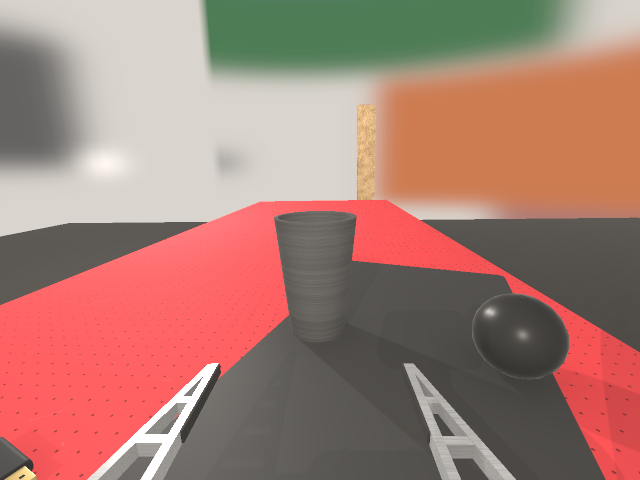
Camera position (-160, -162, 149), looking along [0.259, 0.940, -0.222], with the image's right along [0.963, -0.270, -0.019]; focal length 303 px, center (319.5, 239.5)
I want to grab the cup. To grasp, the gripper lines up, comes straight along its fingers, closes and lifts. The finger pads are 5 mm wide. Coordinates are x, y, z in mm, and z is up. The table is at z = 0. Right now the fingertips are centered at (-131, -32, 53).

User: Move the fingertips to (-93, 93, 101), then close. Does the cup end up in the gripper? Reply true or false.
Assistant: true

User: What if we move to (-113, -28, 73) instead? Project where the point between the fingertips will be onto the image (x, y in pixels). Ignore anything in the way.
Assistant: (339, 322)

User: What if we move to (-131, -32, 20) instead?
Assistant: (311, 424)

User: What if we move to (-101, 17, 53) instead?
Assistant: (335, 315)

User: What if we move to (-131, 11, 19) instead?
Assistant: (296, 375)

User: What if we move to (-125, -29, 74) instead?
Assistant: (317, 324)

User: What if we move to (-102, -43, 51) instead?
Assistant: (372, 373)

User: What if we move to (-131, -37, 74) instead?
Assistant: (311, 335)

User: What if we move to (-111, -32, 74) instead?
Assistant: (346, 323)
